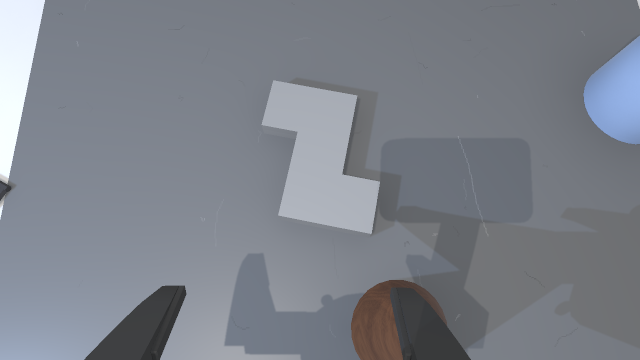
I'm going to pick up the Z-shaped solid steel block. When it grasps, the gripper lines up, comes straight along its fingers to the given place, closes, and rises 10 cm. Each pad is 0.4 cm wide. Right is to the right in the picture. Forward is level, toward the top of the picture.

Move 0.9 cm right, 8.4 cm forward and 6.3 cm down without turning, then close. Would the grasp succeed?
No.
